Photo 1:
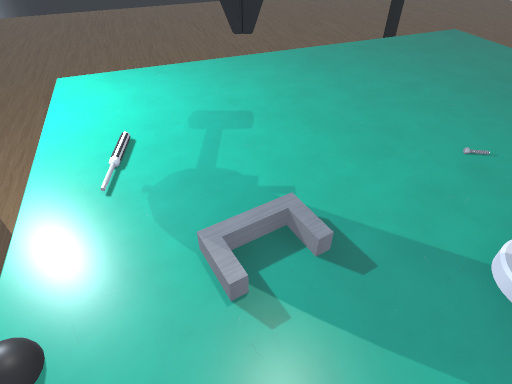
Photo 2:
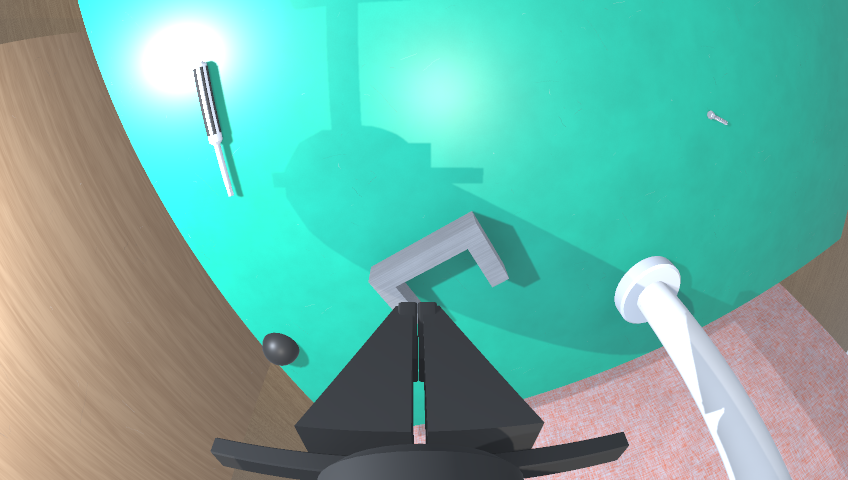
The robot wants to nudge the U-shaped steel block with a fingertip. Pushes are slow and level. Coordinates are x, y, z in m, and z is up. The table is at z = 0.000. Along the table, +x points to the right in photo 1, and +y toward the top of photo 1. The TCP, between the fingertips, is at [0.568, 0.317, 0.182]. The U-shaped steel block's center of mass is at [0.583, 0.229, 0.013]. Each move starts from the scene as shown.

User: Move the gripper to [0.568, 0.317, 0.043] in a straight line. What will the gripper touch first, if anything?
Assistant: Nothing

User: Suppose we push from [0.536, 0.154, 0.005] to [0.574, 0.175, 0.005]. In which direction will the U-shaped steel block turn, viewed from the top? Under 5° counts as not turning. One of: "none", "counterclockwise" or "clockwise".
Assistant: counterclockwise

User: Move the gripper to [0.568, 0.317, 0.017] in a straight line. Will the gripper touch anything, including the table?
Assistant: No.

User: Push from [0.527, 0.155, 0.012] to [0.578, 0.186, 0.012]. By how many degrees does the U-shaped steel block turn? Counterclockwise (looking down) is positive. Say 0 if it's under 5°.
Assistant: 20

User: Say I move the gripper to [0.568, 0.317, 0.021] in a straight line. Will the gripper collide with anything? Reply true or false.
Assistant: false

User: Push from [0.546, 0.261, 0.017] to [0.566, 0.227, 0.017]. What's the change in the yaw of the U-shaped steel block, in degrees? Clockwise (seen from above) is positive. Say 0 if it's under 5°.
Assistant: -17

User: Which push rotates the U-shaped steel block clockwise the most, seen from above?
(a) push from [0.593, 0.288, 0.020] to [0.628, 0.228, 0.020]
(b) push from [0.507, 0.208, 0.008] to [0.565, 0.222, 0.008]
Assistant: (a)
